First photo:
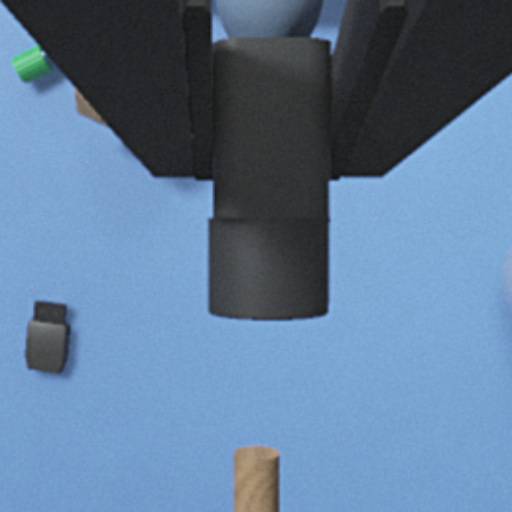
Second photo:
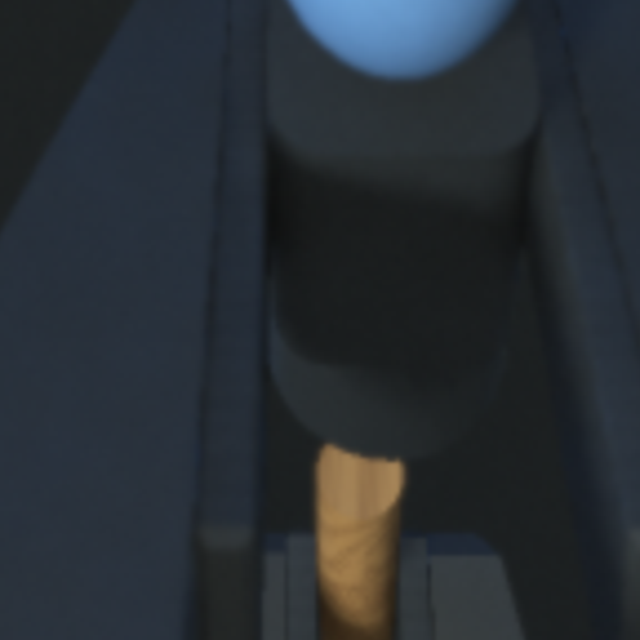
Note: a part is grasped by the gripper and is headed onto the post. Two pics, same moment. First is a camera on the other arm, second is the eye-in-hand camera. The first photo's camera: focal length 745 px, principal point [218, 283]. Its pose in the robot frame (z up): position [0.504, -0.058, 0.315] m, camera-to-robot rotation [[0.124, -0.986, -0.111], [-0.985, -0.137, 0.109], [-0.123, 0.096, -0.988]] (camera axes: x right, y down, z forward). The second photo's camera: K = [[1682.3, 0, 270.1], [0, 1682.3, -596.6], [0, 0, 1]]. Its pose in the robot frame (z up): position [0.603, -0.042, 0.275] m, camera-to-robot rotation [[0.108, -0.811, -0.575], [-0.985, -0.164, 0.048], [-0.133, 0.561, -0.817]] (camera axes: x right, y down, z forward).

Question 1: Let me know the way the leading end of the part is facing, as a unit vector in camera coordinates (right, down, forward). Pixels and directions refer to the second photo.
[0.02, 0.83, 0.55]
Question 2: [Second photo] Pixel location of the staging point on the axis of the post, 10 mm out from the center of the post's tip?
[361, 402]
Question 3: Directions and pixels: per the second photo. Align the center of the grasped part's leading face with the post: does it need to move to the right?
No
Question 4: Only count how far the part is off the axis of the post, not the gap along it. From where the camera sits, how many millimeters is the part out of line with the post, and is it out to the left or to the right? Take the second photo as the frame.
1 mm, to the right
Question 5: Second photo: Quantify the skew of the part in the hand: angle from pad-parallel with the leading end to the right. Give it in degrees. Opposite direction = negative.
0
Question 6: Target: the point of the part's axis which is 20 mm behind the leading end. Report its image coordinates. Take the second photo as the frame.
[392, 157]
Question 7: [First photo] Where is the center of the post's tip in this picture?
[256, 452]
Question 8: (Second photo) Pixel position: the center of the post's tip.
[360, 472]
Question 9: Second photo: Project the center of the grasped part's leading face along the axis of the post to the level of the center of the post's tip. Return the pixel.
[379, 471]
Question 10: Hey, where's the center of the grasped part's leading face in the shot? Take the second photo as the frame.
[385, 335]
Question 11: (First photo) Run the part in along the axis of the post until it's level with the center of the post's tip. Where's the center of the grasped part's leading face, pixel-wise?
[267, 452]
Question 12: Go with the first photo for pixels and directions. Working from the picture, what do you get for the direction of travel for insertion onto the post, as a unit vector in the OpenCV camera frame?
[0.00, 1.00, 0.08]
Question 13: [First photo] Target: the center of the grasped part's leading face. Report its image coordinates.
[268, 313]
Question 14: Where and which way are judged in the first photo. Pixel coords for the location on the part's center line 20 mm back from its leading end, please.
[268, 158]
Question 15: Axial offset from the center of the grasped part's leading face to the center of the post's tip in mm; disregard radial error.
19 mm
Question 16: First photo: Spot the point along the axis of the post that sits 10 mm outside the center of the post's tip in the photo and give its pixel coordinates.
[256, 378]
